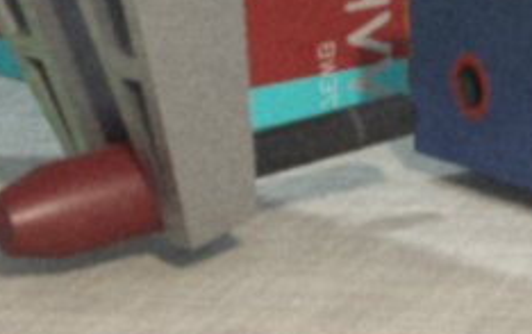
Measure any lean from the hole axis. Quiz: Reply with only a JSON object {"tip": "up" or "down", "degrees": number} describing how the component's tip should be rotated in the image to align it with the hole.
{"tip": "down", "degrees": 5}

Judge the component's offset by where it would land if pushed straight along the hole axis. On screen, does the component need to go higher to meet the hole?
Yes

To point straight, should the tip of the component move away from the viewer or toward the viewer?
away

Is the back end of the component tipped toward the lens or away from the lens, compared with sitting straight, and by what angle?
Away from the lens, 4°

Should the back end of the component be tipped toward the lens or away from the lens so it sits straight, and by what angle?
Toward the lens, 4°

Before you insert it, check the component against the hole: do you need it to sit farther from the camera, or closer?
Farther
